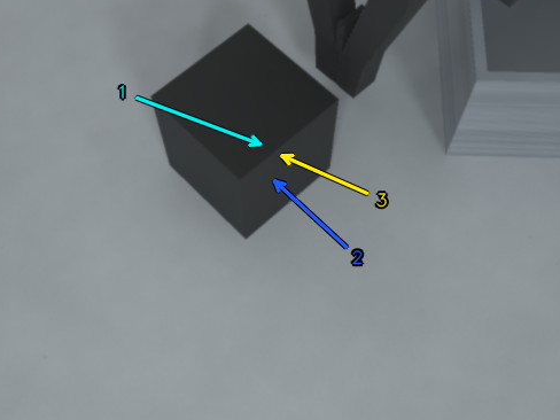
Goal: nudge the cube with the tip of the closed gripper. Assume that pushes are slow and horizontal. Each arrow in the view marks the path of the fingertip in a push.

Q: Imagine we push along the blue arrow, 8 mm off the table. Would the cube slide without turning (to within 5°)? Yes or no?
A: Yes
